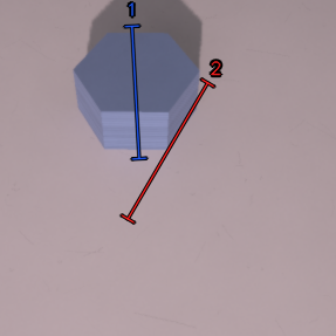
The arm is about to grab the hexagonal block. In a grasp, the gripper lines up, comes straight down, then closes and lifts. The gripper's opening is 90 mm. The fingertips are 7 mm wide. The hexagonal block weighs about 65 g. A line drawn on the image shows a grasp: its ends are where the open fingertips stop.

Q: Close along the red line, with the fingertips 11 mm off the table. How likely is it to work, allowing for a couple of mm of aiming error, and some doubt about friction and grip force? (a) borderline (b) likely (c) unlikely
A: c
